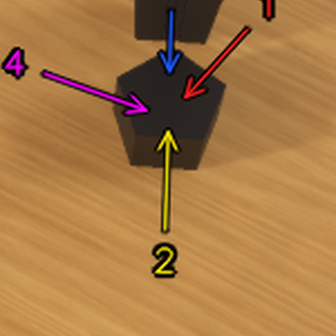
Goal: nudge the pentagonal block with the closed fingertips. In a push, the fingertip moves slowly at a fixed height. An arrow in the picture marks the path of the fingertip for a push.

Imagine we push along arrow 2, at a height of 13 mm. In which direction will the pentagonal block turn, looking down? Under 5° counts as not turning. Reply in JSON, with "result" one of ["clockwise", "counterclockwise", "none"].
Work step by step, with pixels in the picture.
The push goes from (165, 230) to (168, 132).
In the picture, it goes mostly up.
The center of mass is at (168, 112).
The push's line passes through the center of mass.
Pushing up, through the center of mass, slides it with almost no turn.
Answer: {"result": "none"}
